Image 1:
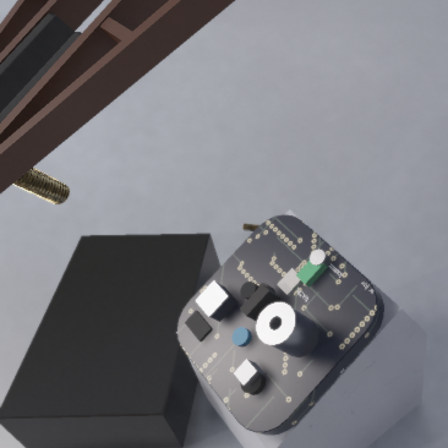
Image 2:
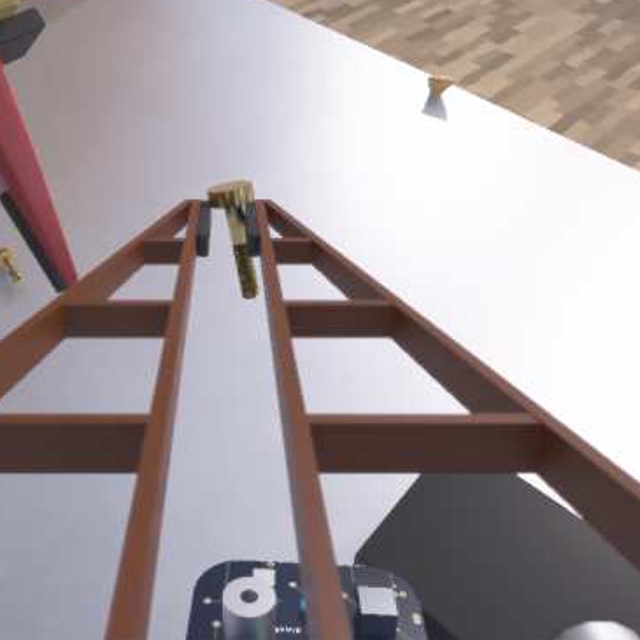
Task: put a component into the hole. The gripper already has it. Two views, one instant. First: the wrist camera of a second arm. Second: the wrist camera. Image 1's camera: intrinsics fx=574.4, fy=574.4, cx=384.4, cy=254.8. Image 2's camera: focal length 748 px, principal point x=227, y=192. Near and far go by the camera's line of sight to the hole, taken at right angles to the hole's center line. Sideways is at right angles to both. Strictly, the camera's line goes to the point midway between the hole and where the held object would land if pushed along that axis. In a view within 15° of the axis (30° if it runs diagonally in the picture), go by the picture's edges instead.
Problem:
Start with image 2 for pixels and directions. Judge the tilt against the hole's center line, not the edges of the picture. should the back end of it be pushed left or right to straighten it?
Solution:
right

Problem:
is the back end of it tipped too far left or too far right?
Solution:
left

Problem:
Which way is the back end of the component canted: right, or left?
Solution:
It's canted left.

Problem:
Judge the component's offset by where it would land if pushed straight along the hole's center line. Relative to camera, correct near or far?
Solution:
Far

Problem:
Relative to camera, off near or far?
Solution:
Near

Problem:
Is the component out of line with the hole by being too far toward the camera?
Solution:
Yes
